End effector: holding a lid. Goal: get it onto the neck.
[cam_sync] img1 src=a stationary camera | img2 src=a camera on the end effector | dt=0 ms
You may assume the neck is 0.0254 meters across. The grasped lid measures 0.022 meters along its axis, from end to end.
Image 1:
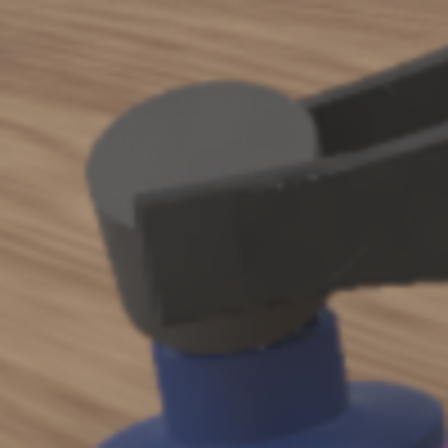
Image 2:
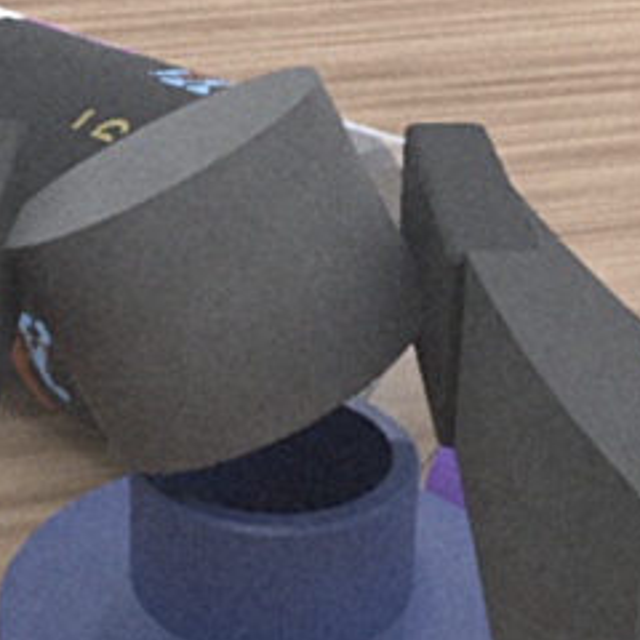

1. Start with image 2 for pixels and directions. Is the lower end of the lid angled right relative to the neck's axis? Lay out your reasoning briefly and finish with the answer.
Lower end at [271, 372]
20 mm back along its center line: [163, 170]
If it were straight, that would be at [276, 153]
The difference has a component of 113.8 px left
At about 12.12 px/mm, that's 113.8 / 12.12 = 9.4 mm
Its tail end leans asin(9.4 / 20) = 28° that way, so its lower end points right
Final answer: Yes
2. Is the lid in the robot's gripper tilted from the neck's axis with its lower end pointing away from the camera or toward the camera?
Toward
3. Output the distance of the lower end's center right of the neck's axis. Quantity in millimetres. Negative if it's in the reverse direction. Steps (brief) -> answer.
Lower end at [271, 372], neck at [273, 448]
Gap along the axis ≈ 7.2 mm
Pushed straight on, it lands at [270, 445]
Its miss has a component of 3.2 px left
Scale that way ≈ 11.49 px/mm
Offset = 3.2 / 11.49 = 0.3 mm
Final answer: -0.3
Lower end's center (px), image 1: [232, 276]
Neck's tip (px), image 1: [243, 327]
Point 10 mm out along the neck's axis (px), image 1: [231, 255]
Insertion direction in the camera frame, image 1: [0.13, 0.96, 0.25]
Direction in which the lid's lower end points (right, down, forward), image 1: [0.09, 0.73, 0.68]
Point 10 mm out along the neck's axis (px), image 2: [275, 345]
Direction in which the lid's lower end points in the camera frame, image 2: [0.47, 0.87, 0.18]
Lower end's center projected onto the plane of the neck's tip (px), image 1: [240, 328]
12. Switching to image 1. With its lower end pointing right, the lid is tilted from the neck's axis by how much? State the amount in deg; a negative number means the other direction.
+3
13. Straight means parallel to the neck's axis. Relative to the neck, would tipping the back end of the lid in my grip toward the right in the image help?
Yes
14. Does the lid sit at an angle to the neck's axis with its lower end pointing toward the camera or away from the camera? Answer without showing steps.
Away
